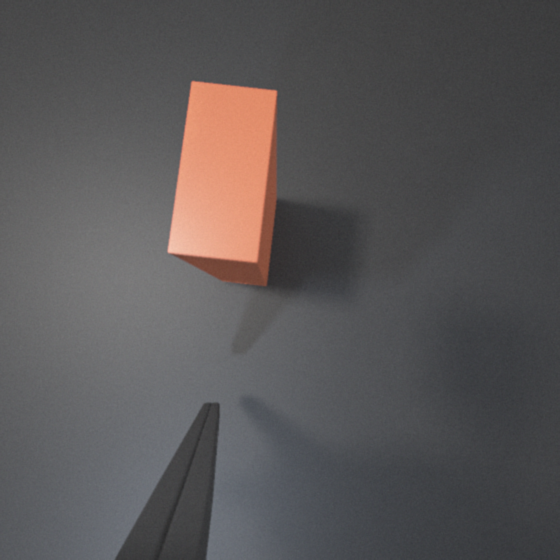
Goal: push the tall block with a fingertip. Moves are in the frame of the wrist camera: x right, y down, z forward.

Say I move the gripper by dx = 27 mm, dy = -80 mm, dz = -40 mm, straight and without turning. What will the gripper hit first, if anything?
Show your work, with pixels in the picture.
Path of the gripper's tip: (212, 406) to (285, 156)
Height above the table: 22 mm to 70 mm
After 56 mm, a finger hits the tall block at (257, 273).
Answer: The tall block
